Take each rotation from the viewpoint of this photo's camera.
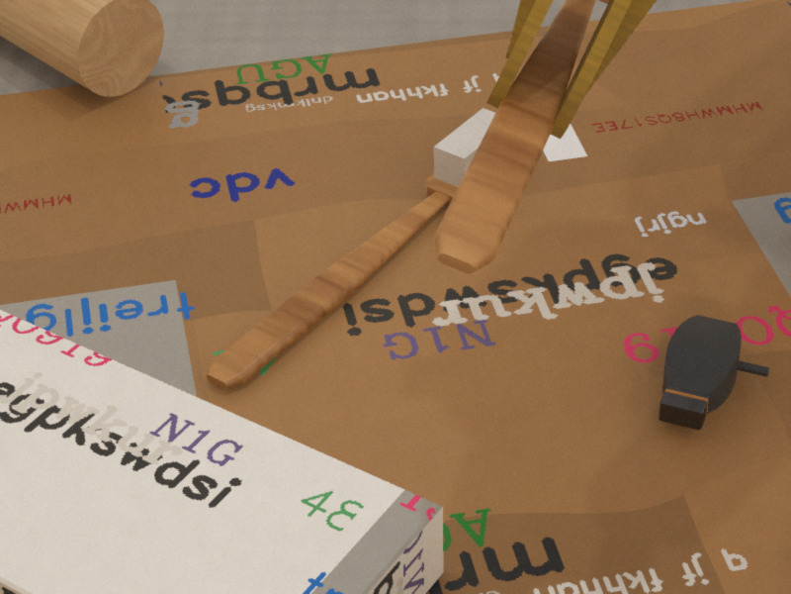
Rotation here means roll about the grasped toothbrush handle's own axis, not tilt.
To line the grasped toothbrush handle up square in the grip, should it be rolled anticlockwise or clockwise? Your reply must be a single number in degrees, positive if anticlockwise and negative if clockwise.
-6
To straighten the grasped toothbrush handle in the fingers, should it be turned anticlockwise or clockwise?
clockwise
